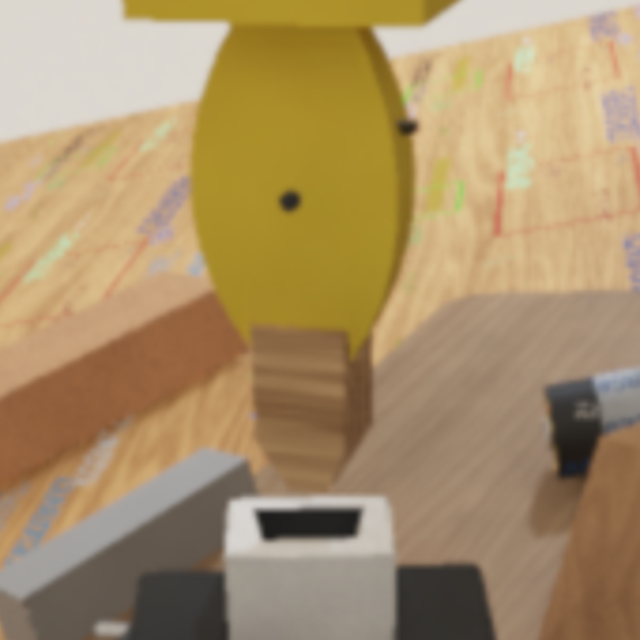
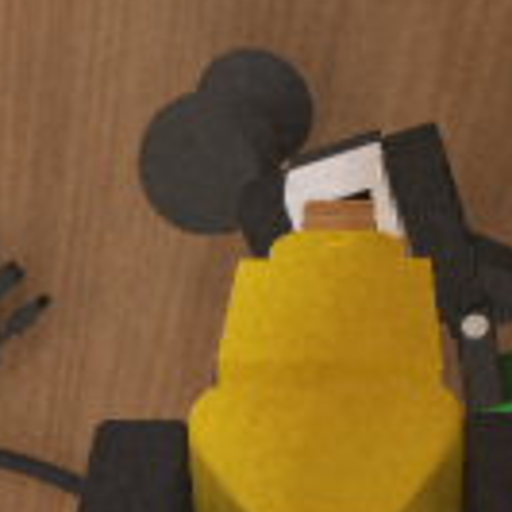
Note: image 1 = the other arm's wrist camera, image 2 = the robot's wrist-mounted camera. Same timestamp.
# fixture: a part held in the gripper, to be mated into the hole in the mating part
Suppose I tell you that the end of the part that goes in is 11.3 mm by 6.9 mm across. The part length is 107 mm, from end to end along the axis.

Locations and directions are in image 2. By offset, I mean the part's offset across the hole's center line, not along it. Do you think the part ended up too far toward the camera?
Yes
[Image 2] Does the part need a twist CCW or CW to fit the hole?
It needs an 18° twist CCW.
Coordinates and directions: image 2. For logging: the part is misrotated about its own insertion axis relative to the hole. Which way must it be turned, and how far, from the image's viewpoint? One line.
counterclockwise 18 degrees
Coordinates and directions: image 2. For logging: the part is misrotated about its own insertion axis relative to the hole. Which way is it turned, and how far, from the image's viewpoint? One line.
clockwise 18 degrees
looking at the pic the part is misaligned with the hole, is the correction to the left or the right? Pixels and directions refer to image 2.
to the right
